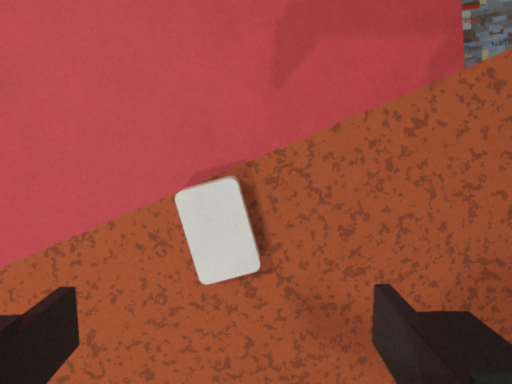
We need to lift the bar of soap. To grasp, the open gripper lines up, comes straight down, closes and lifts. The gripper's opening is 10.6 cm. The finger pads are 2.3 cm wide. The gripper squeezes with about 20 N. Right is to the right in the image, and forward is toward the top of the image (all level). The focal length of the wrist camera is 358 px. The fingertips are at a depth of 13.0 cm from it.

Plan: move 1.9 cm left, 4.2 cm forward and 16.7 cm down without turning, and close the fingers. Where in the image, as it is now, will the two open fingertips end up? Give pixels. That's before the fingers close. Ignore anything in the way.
(150, 166) and (282, 166)

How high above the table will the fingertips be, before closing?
1.8 cm

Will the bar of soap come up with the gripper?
No

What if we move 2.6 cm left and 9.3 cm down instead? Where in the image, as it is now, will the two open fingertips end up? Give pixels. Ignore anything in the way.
(108, 243) and (279, 242)
